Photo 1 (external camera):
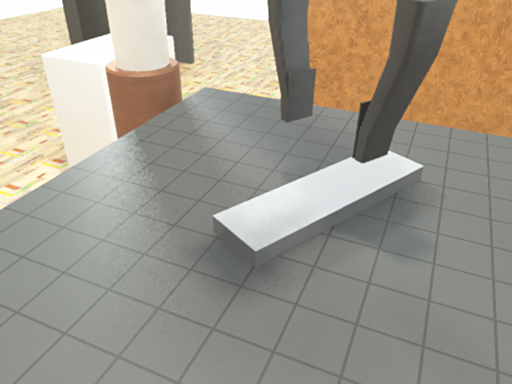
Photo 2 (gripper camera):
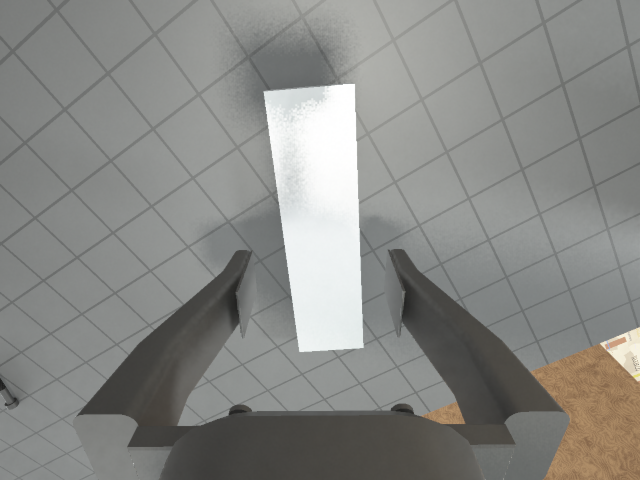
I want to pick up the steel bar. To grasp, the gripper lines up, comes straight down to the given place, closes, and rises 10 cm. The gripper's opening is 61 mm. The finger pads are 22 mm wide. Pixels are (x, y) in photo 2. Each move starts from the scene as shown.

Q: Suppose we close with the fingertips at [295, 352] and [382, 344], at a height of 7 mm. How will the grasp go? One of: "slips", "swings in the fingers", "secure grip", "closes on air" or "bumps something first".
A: swings in the fingers

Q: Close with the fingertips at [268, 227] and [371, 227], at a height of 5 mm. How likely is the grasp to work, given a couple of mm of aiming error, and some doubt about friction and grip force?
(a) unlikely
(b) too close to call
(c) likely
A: c

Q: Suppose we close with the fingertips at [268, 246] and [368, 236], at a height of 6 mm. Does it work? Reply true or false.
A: true

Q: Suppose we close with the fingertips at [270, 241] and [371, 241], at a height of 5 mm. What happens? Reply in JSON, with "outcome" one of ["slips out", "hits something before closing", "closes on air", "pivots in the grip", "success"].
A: {"outcome": "success"}

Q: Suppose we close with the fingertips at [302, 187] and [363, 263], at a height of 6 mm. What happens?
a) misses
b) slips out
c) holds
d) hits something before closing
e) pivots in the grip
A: d

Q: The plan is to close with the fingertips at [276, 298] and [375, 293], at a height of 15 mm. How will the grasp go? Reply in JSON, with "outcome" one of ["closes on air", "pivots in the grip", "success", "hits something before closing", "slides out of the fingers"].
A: {"outcome": "closes on air"}
